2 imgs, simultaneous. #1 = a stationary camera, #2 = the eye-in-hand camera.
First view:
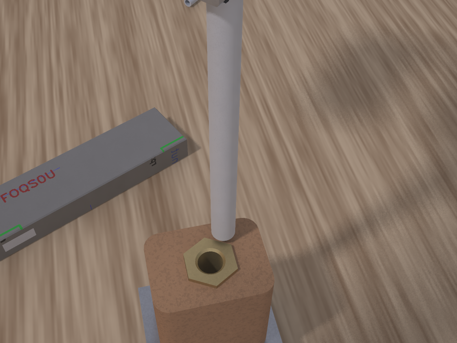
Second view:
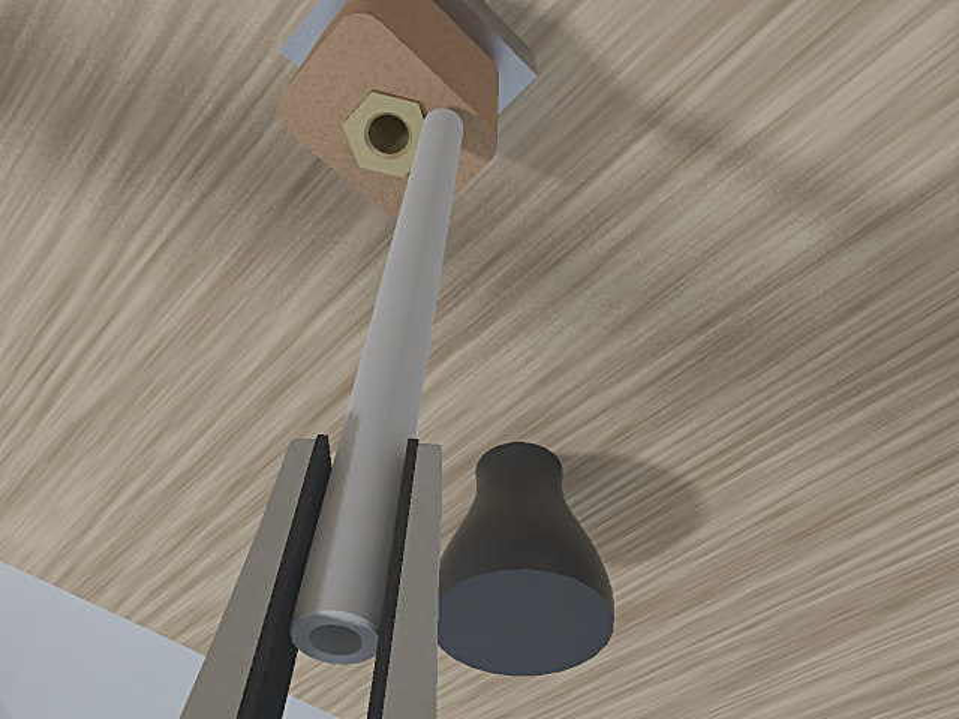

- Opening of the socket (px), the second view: (388, 136)
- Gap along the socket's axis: 1.6 mm
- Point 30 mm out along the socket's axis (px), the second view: (368, 199)
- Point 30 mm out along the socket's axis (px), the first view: (209, 209)
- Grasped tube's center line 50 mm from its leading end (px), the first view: (223, 134)
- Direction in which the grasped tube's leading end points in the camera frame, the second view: [0.04, -0.62, 0.79]
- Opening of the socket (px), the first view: (210, 261)
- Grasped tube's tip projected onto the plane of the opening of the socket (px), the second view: (443, 125)
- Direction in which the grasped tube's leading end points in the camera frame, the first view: [-0.01, 0.64, 0.77]
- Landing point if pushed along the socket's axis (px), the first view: (223, 233)
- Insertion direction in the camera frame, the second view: [0.03, -0.61, 0.79]
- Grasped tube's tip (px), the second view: (443, 128)
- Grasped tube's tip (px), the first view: (223, 230)
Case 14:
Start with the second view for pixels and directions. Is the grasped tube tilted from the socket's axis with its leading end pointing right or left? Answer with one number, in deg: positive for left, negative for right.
-1
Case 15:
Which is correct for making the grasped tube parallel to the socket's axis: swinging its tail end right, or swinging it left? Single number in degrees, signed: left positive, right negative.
-1
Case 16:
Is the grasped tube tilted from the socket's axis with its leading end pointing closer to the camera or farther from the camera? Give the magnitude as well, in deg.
Closer, 1°
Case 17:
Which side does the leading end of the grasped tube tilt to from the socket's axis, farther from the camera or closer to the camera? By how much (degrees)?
Closer, 1°
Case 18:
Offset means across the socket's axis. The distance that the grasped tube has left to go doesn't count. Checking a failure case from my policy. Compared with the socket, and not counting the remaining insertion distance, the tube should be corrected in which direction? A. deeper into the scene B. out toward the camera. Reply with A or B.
A
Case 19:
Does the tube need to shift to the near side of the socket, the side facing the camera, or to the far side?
far
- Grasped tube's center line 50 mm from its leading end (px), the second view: (418, 247)
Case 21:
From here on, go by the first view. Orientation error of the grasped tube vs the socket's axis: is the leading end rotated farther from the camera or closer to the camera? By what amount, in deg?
Farther, 1°
